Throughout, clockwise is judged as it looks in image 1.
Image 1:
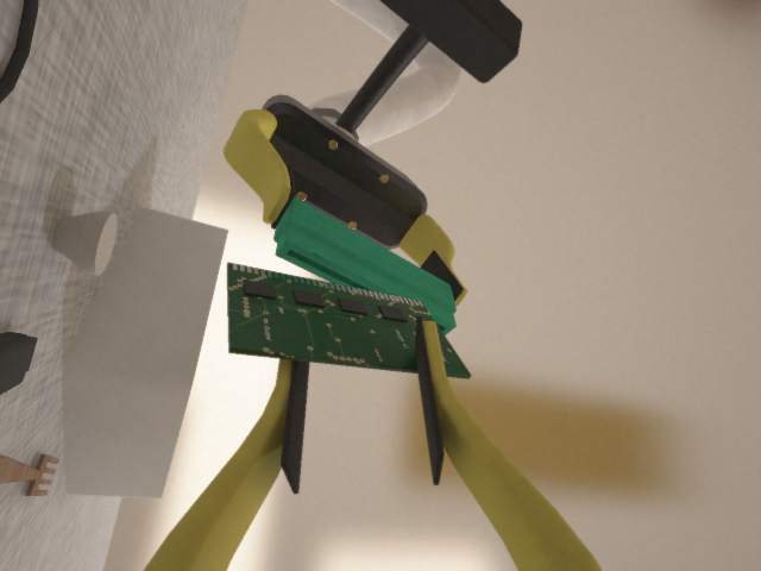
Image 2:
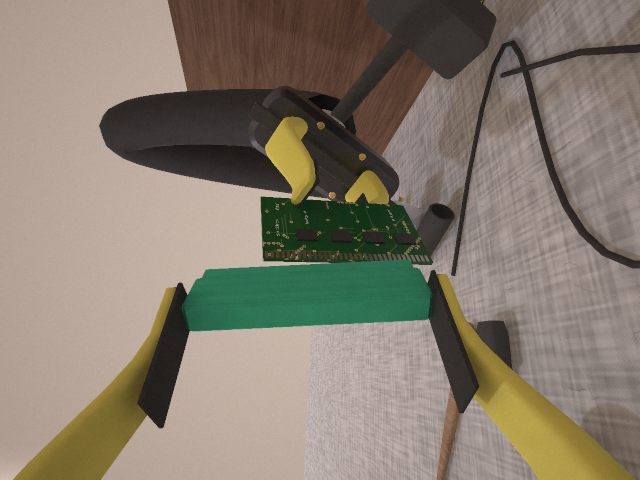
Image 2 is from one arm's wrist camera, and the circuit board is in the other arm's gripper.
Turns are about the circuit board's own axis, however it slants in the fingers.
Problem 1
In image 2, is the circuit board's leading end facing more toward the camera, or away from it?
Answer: Toward
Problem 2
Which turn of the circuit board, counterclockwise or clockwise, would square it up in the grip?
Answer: Counterclockwise
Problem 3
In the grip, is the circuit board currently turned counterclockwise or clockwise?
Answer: Clockwise
